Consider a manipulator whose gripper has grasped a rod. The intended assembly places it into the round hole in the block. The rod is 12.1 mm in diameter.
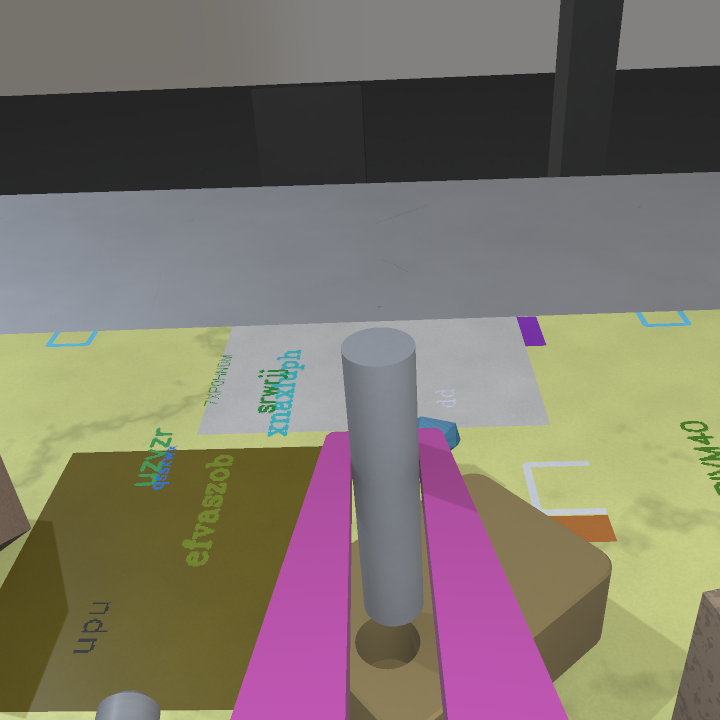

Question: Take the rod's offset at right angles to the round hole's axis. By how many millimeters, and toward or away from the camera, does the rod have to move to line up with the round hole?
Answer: 4.2 mm toward the camera.
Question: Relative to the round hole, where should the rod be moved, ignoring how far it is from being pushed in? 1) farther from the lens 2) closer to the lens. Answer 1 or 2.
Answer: 2
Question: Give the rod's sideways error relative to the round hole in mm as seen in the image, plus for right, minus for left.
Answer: +1.6 mm
